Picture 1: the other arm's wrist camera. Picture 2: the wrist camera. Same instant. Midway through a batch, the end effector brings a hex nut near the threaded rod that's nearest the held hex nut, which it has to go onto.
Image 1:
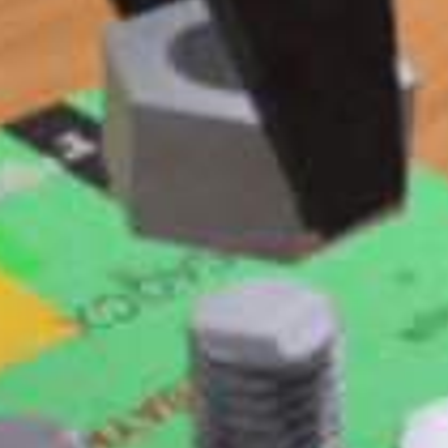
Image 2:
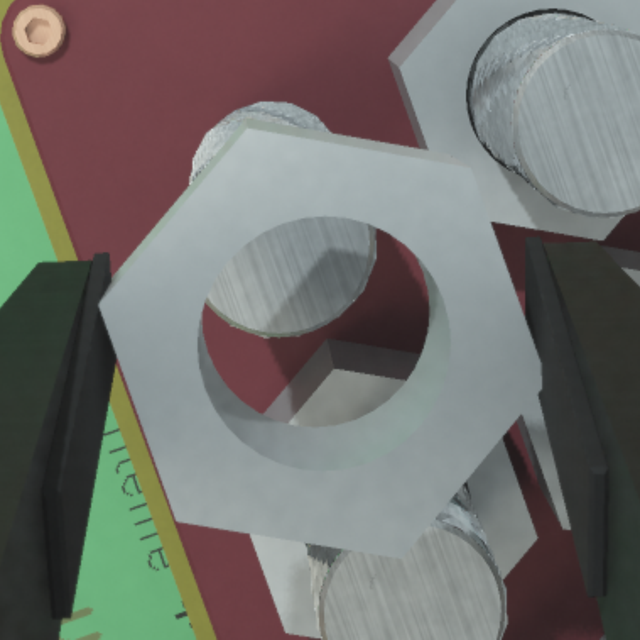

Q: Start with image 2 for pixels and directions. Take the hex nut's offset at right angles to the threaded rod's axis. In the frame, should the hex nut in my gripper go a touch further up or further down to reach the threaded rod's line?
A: up

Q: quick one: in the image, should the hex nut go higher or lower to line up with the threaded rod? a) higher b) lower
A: a

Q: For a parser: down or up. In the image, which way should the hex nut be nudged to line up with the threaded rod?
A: up

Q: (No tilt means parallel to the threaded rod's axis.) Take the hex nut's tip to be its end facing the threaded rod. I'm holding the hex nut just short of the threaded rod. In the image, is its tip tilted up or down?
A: Down

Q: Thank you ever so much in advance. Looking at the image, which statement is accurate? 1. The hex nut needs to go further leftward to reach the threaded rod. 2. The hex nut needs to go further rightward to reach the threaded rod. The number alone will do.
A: 1

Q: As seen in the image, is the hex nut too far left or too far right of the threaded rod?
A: Too far right
